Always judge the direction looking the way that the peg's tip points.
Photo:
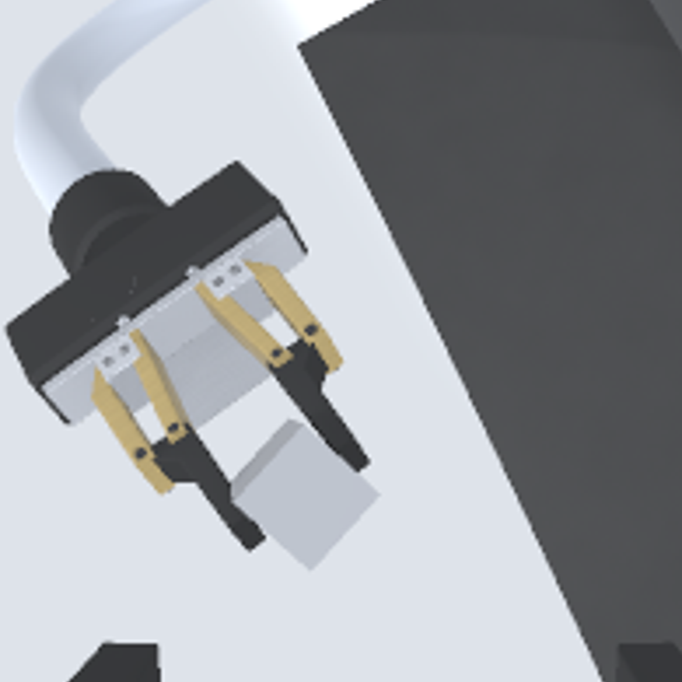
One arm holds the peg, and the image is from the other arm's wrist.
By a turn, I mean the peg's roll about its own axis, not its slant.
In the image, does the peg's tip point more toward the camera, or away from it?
Toward
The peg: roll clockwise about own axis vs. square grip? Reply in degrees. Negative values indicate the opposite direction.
12
